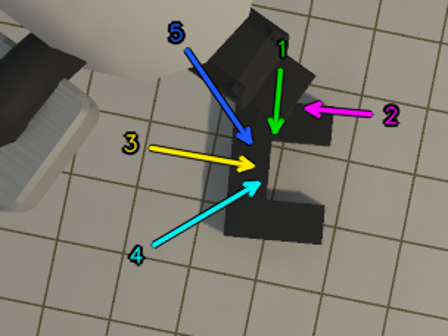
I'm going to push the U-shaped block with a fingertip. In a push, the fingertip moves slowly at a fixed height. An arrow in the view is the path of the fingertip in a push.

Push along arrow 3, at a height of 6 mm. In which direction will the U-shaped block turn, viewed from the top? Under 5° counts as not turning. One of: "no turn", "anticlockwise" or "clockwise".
no turn

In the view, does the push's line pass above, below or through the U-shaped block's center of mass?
Through it

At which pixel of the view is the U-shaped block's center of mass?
(272, 170)

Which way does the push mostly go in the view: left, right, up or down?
right

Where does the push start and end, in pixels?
From (151, 147) to (252, 165)
